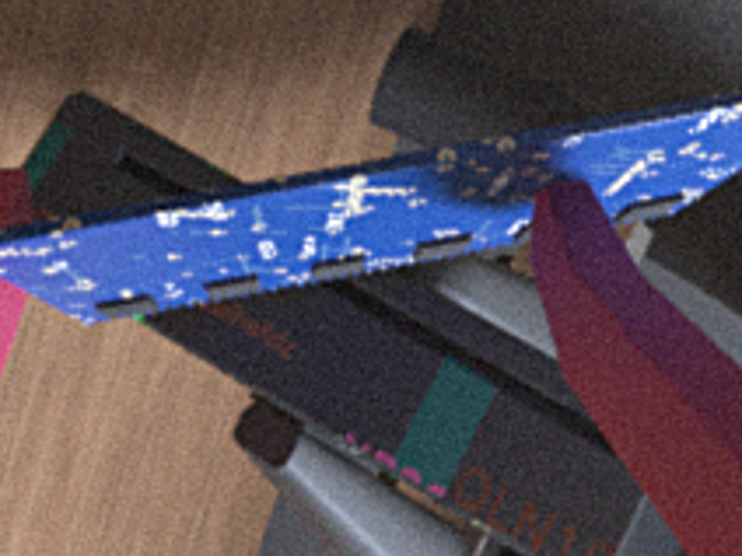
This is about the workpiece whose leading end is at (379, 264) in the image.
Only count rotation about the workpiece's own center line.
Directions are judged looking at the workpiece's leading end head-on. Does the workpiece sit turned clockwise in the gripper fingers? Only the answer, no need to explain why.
yes
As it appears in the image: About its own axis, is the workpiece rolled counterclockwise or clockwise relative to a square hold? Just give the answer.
counterclockwise
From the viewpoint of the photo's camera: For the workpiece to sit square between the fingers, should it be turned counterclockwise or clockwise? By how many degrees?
clockwise, 10 degrees
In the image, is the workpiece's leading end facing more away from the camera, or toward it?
away
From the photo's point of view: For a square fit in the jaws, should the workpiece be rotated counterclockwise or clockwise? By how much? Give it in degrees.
clockwise, 10 degrees
